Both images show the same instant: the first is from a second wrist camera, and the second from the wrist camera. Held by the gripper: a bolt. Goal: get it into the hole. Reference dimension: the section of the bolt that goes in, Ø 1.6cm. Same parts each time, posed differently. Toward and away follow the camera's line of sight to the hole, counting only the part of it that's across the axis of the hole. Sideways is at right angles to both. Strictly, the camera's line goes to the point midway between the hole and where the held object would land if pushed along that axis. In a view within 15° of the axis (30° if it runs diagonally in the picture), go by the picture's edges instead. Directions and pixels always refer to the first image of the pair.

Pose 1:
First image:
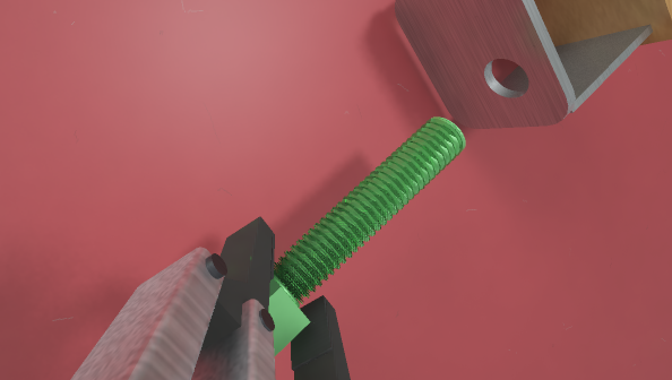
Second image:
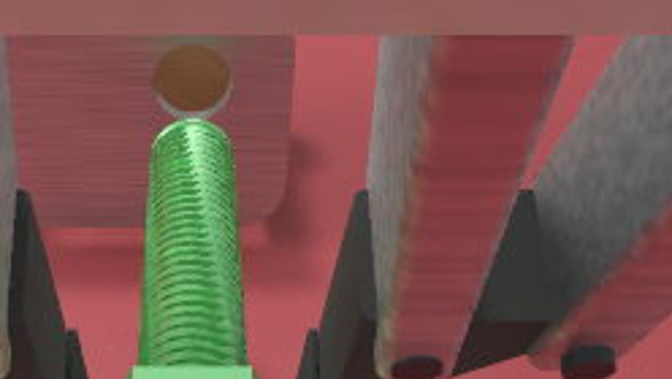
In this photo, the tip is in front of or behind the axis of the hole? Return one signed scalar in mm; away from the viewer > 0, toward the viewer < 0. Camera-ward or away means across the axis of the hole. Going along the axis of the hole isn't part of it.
0

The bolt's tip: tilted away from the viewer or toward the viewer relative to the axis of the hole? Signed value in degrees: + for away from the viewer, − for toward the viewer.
0

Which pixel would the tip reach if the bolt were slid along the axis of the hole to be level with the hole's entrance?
[505, 78]

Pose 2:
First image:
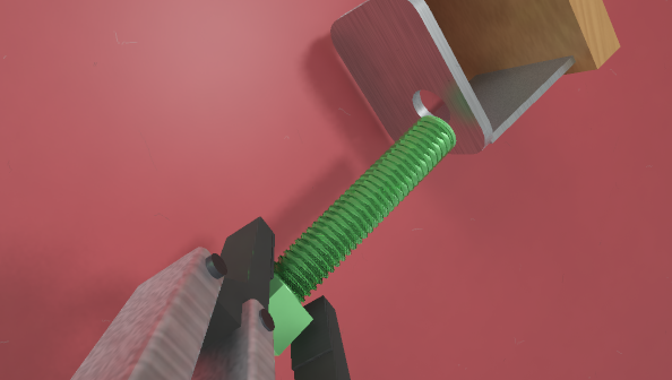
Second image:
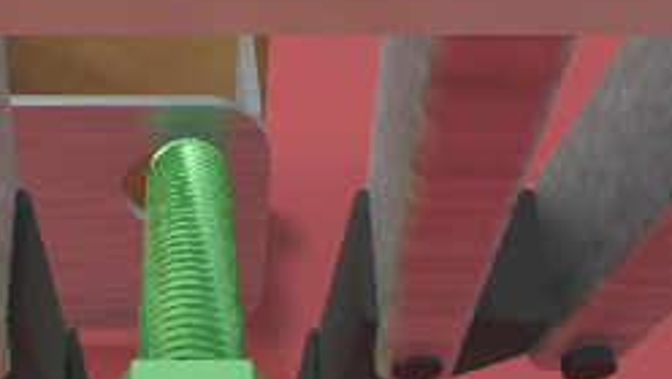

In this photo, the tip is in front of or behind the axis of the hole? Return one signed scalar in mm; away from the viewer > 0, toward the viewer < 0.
-4

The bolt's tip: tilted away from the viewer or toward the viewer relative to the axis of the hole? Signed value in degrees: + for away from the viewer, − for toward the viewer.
3

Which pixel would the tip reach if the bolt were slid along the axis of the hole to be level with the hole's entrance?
[451, 118]
